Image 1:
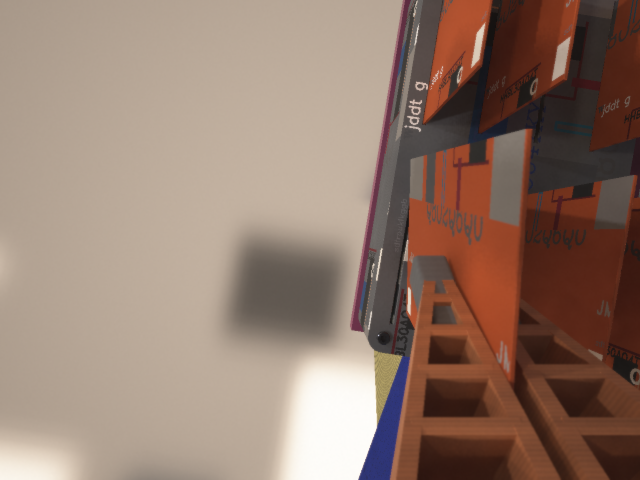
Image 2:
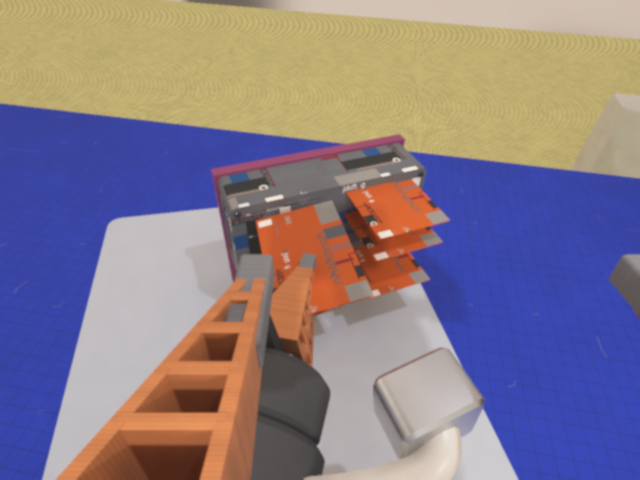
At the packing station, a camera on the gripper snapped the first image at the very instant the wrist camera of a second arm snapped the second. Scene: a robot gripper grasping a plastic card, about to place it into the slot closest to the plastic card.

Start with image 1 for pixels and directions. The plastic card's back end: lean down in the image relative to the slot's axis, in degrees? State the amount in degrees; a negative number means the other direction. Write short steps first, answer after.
Tip at (409, 237)
50 mm back along its center line: (447, 269)
If it were straight, that would be at (457, 240)
The difference has a component of 29.0 px down in the image
At about 4.38 px/mm, that's 29.0 / 4.38 = 6.6 mm
Its back end leans asin(6.6 / 50) = 8° that way, so its tip points up in the image
Answer: 8
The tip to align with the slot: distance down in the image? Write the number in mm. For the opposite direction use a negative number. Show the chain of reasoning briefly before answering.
Tip at (409, 237), slot at (403, 250)
Gap along the axis ≈ 6.1 mm
Pushed straight in, it lands at (405, 237)
Its miss has a component of 13.1 px up in the image
Scale that way ≈ 2.74 px/mm
Offset = 13.1 / 2.74 = 4.8 mm
Answer: 4.8
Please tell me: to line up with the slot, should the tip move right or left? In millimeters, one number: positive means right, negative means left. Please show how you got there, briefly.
Tip at (409, 237), slot at (403, 250)
Gap along the axis ≈ 6.1 mm
Pushed straight in, it lands at (405, 237)
Its miss has a component of 2.2 px right
Scale that way ≈ 2.75 px/mm
Offset = 2.2 / 2.75 = 0.8 mm
Answer: -0.8
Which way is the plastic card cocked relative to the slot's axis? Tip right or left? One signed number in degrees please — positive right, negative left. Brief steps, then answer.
Tip at (409, 237)
50 mm back along its center line: (447, 269)
If it were straight, that would be at (457, 240)
The difference has a component of 9.0 px left
At about 4.39 px/mm, that's 9.0 / 4.39 = 2.1 mm
Its back end leans asin(2.1 / 50) = 2° that way, so its tip points right
Answer: 2
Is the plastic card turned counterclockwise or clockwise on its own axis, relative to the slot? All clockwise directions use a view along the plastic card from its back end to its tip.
counterclockwise
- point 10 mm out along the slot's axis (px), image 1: (409, 251)
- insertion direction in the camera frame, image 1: [0.00, -0.02, 1.00]
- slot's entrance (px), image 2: (284, 206)
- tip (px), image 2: (294, 210)
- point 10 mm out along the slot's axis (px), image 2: (289, 215)
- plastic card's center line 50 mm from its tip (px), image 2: (310, 262)
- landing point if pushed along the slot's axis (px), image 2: (291, 205)
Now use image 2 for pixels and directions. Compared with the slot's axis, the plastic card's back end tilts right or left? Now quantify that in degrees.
left, 7 degrees
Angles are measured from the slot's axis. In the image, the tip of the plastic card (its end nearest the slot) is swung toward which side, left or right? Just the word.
right
